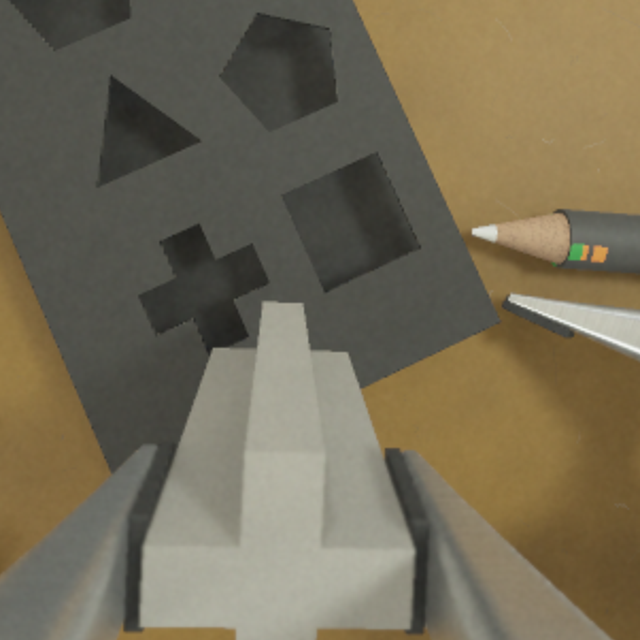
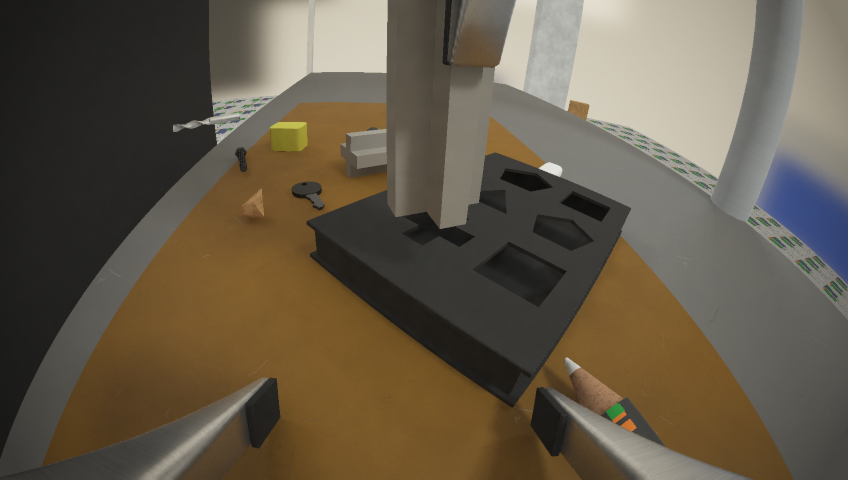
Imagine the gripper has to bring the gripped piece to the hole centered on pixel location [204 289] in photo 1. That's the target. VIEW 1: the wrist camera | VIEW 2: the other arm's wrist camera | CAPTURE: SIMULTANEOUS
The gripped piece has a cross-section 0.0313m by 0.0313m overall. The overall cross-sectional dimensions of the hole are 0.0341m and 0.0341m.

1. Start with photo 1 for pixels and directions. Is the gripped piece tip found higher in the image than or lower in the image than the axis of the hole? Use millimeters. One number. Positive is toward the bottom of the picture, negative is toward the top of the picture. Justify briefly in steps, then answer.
Tip at [279, 369], hole at [204, 289]
Gap along the axis ≈ 24.3 mm
Pushed straight in, it lands at [281, 344]
Its miss has a component of 55.6 px toward the bottom of the picture
Scale that way ≈ 3.72 px/mm
Offset = 55.6 / 3.72 = 14.9 mm
Answer: 14.9
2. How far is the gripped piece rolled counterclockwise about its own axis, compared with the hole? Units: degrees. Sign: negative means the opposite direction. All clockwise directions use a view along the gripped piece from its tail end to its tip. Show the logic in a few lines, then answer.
Across its tip, its midline runs from [212, 367] to [346, 371]
Matched to the hole, that would run from [218, 398] to [340, 341]
So it's rolled about 27° clockwise
Answer: -27
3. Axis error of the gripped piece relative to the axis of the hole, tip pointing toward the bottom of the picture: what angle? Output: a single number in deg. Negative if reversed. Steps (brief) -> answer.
Tip at [279, 369]
50 mm back along its center line: [279, 487]
If it were straight, that would be at [273, 464]
The difference has a component of 23.5 px toward the bottom of the picture
At about 6.86 px/mm, that's 23.5 / 6.86 = 3.4 mm
Its tail end leans asin(3.4 / 50) = 4° that way, so its tip points toward the top of the picture
Answer: -4
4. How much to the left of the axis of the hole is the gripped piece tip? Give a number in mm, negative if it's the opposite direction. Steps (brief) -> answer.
Tip at [279, 369], hole at [204, 289]
Gap along the axis ≈ 24.3 mm
Pushed straight in, it lands at [281, 344]
Its miss has a component of 77.6 px right
Scale that way ≈ 3.66 px/mm
Offset = 77.6 / 3.66 = 21.2 mm
Answer: -21.2
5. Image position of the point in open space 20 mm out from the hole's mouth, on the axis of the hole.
[192, 302]
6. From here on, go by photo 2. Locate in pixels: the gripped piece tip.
[433, 203]
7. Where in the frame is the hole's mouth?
[437, 225]
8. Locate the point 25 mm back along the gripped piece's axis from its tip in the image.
[438, 135]
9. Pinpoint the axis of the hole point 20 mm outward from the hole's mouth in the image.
[442, 185]
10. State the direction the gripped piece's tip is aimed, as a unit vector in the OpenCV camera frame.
[-0.04, 0.81, 0.59]
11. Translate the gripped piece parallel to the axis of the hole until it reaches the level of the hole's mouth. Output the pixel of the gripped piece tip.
[427, 258]
